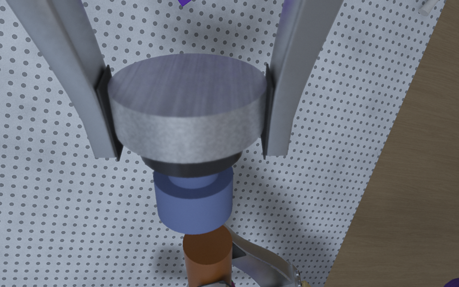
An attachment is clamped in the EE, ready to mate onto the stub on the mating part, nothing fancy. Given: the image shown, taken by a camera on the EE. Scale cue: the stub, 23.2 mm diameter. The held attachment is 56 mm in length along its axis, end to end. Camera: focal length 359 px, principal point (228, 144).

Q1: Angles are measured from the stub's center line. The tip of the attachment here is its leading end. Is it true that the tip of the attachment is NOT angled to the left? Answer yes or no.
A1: no
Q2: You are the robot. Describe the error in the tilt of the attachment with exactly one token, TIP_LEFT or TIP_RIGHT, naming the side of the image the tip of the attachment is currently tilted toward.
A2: TIP_LEFT
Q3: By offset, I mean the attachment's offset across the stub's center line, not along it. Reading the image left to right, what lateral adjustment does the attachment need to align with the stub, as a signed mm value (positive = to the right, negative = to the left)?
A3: +4.2 mm
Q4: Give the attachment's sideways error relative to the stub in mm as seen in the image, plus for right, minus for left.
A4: -4.2 mm
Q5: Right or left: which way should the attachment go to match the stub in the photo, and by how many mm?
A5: Right, 4.2 mm
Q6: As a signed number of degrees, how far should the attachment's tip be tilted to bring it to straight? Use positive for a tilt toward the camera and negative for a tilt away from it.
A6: -9.7°
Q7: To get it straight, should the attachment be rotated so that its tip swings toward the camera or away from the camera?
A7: Away from the camera
